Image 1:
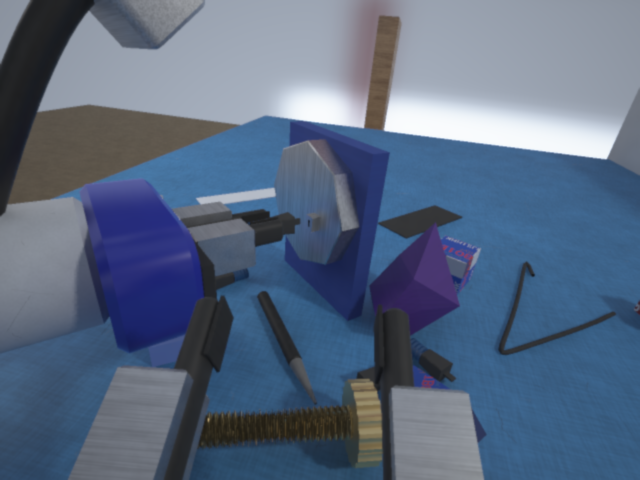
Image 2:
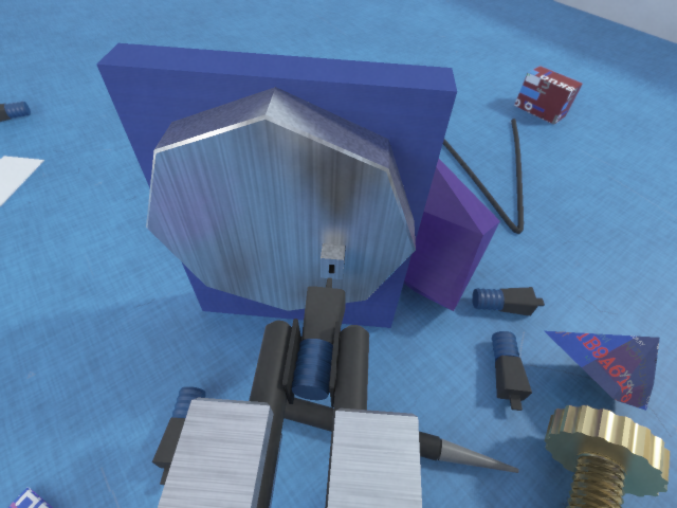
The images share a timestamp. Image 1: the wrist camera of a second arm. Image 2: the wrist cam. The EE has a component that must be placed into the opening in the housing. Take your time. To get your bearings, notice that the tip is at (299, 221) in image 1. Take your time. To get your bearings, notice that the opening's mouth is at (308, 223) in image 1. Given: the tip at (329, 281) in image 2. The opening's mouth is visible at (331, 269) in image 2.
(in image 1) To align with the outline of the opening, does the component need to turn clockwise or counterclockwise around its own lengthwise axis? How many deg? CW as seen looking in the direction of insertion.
clockwise, 3°
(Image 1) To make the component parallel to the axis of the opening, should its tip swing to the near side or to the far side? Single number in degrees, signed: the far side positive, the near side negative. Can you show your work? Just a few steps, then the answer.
If it were straight, the component would be seen about 61° from end-on
It's seen about 64° from end-on
Its tail end leans 64 - 61 = 3° to the far side, so its tip points to the near side
=> 3
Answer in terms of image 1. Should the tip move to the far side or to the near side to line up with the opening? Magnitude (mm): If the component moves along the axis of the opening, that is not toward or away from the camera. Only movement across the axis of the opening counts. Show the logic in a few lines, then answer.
Image 1: tip at (299, 221), opening at (308, 223)
Image 2: tip at (329, 281), opening at (331, 269)
Let g be the gap along the axis, d the offset away from image 1's camera, and s the offset downward in image 1
s ≈ -2.7 mm
In image 1 it looks 5.6 mm out along the axis: 0.86 g + 0.51 d = 5.6
In image 2 it looks -0.1 mm across the axis (right is positive): -0.85 d + 0.53 s = -0.1
Solving: g = 7.4 mm, d = -1.6 mm
=> far side, 1.6 mm
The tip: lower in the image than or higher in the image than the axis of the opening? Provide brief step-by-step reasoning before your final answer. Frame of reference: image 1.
Tip at (299, 221), opening at (308, 223)
Gap along the axis ≈ 7.4 mm
Pushed straight in, it lands at (309, 219)
Its miss has a component of 4.0 px toward the top of the picture
Scale that way ≈ 1.47 px/mm
Offset = 4.0 / 1.47 = 2.7 mm
=> higher
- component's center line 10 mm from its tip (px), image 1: (286, 223)
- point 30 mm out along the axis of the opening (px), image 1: (269, 231)
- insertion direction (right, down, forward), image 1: [0.83, -0.20, 0.52]
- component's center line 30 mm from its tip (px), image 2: (313, 372)
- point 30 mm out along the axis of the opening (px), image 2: (322, 351)
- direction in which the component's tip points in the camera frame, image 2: [0.14, -0.77, 0.62]
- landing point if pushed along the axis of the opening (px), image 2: (332, 263)
